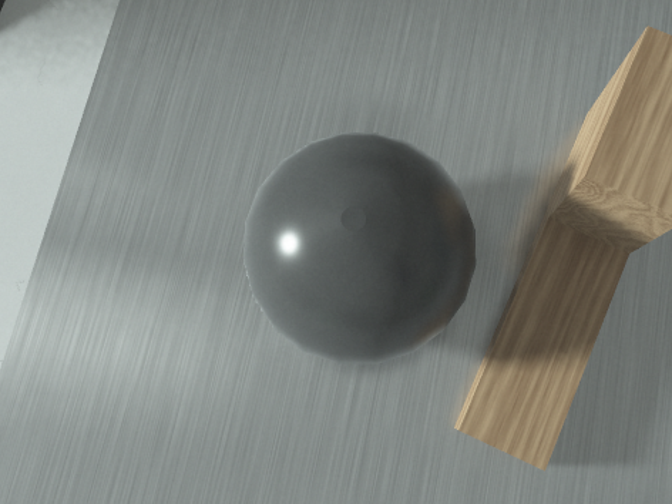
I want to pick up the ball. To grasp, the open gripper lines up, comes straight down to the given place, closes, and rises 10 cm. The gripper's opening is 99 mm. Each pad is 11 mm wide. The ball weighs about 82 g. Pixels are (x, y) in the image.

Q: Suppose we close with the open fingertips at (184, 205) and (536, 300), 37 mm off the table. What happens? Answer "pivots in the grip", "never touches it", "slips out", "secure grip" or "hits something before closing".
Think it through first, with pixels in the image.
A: Way in: clear.
The fingers overlap it by 27 mm from their tips.
Width at the pads: 61 mm
Once gripped, the pads press on it about 10° from head-on.
Weight: about 82 g
Center of mass: (360, 248), 3 mm horizontally from the middle of where it's gripped
The pads can hold that.
Answer: secure grip
